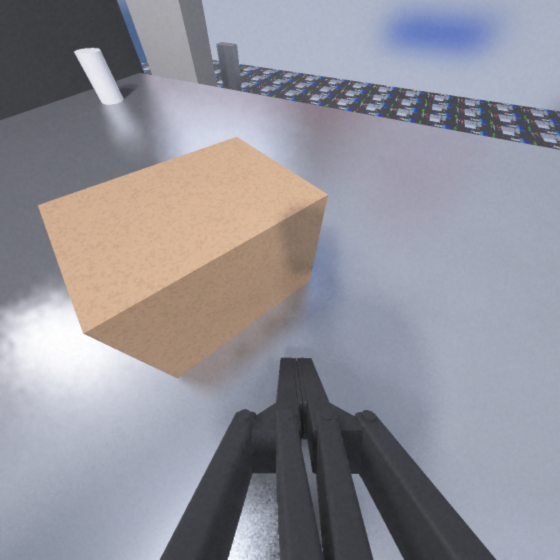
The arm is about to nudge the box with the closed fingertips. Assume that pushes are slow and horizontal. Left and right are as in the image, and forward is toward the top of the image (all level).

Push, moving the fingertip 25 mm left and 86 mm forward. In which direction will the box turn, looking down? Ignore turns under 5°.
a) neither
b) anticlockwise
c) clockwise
b
